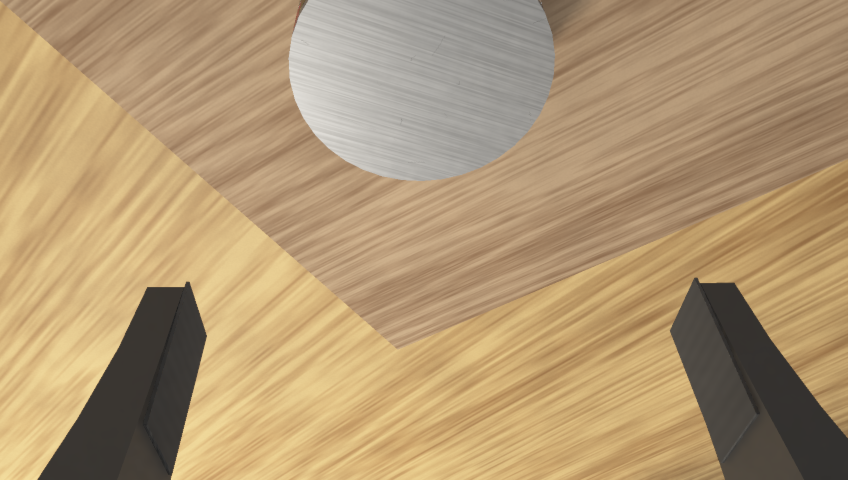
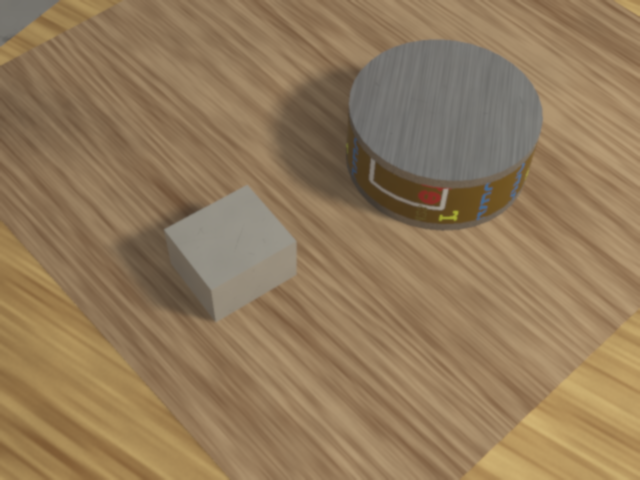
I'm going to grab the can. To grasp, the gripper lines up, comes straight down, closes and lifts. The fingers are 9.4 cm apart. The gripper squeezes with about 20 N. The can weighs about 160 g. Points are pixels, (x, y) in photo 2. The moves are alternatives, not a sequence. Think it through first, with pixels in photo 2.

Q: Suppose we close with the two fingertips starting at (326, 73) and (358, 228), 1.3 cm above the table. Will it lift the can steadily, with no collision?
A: Way in: clear.
The fingers overlap it by 2.2 cm from their tips.
They meet a corner or a slope.
That's too steep for friction to hold.
Answer: No

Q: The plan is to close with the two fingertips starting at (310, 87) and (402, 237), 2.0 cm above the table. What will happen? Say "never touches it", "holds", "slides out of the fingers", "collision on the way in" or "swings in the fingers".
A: Way in: clear.
The fingers overlap it by 1.5 cm from their tips.
They meet a corner or a slope.
That's too steep for friction to hold.
Answer: slides out of the fingers

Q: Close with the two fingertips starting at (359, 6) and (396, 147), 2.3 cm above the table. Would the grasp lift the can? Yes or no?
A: Way in: a finger hits the can at (416, 128).
Answer: No

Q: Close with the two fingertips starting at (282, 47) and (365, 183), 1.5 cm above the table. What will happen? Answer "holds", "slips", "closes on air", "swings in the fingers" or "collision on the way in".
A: Way in: a finger hits the can at (374, 152).
Answer: collision on the way in

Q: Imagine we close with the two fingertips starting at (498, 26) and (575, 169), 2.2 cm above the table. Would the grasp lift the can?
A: Way in: clear.
The fingers overlap it by 1.3 cm from their tips.
They only catch its edge, so the first finger pushes it aside.
Answer: No
